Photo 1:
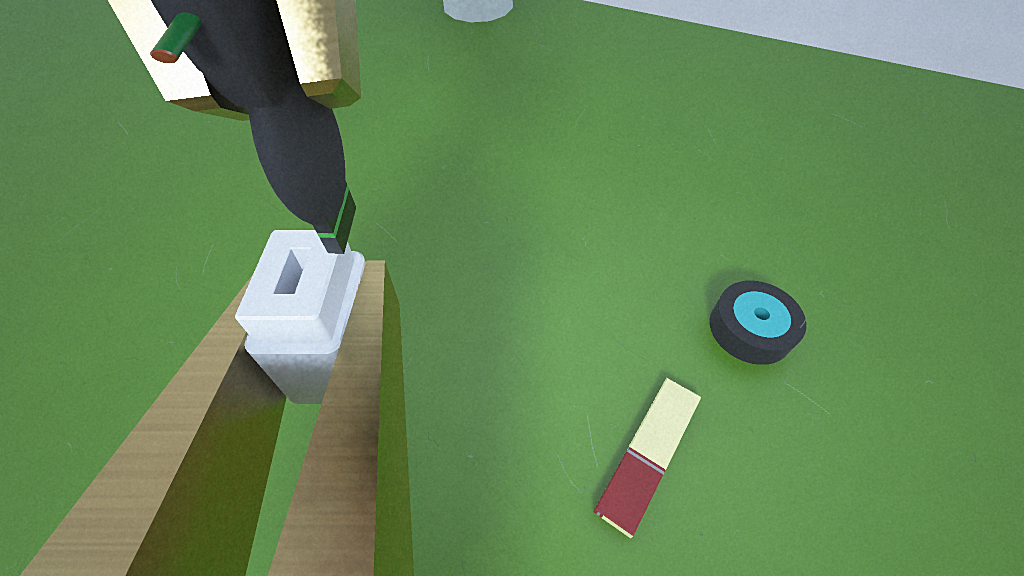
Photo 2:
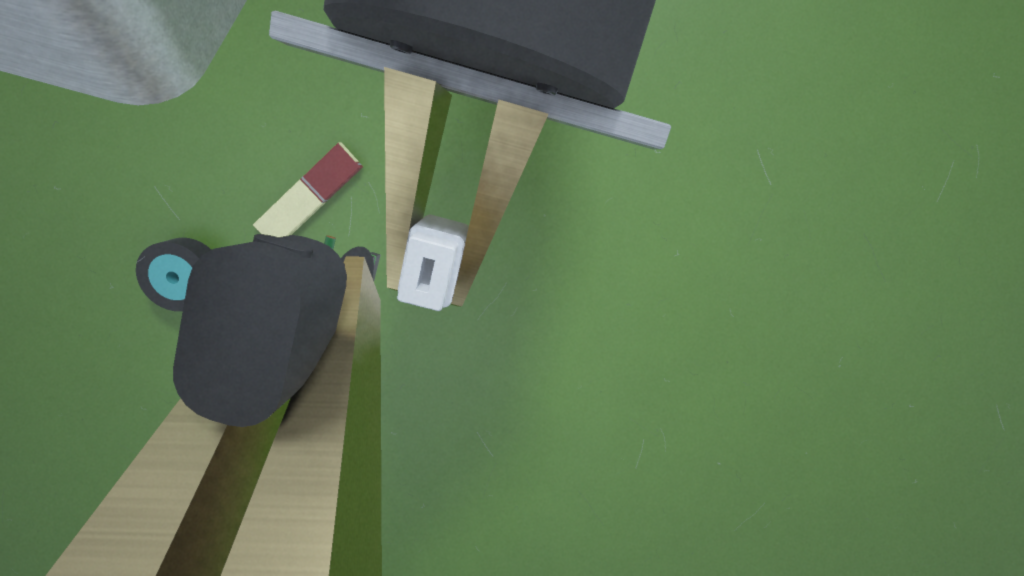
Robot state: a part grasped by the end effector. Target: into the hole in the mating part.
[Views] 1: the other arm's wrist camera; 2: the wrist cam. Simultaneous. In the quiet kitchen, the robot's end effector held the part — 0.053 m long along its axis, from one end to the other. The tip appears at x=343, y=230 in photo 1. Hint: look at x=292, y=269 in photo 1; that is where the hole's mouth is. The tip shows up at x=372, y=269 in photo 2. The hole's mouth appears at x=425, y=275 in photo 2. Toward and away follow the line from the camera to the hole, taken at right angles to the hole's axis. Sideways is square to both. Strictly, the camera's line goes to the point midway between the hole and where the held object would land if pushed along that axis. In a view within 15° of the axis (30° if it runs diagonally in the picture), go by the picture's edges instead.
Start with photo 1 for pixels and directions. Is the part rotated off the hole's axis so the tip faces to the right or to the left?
right

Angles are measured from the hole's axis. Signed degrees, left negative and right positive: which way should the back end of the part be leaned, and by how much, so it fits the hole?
+3°

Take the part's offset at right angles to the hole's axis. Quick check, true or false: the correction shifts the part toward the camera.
False

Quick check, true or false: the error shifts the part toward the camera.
True

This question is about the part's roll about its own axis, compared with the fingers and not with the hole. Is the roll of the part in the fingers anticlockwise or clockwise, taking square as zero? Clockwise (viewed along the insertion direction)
clockwise

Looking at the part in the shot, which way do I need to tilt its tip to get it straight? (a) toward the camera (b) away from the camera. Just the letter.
a
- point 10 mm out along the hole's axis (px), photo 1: x=263, y=219
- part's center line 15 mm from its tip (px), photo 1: x=299, y=136
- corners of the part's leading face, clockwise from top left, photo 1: x=342, y=207, x=356, y=207, x=344, y=255, x=328, y=254
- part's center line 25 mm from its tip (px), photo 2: x=329, y=291
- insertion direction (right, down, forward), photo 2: [0.02, -0.31, 0.95]
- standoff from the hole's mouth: 9.6 mm
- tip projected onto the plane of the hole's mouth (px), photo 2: x=384, y=258
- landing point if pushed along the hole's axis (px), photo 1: x=362, y=278

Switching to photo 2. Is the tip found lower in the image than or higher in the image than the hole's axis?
higher

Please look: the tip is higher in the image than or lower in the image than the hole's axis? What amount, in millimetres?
higher, 4.3 mm
